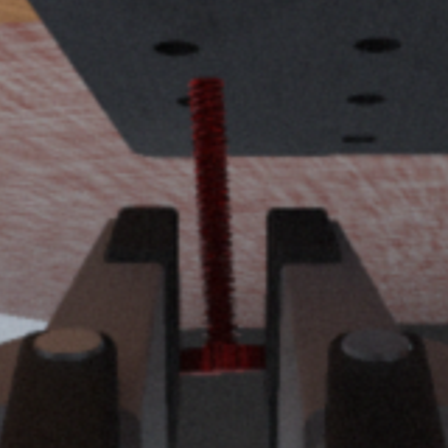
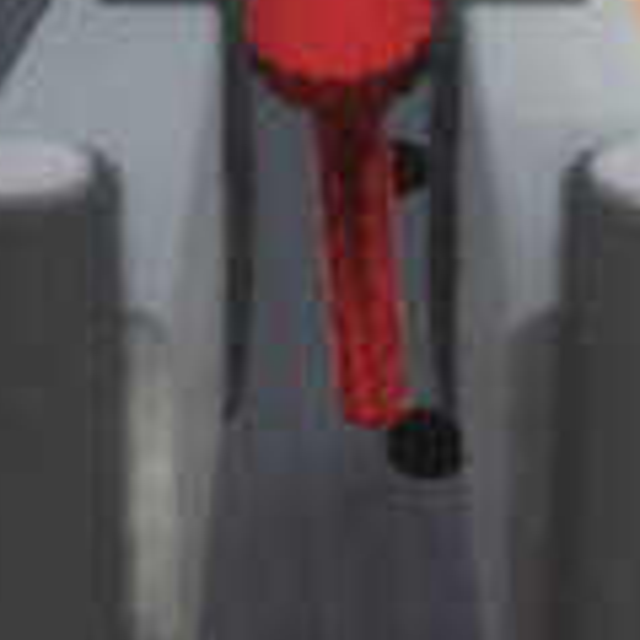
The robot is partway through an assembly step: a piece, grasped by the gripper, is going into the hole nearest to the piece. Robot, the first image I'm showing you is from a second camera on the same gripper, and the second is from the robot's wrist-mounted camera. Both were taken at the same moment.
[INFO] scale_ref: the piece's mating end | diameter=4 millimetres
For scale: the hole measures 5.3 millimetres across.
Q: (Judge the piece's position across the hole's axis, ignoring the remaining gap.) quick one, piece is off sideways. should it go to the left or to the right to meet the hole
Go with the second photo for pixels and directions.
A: to the right
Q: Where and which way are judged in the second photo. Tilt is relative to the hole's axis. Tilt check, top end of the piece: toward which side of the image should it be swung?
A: Right
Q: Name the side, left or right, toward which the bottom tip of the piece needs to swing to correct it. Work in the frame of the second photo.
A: left
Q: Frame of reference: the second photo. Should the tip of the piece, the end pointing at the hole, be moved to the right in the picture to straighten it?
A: No
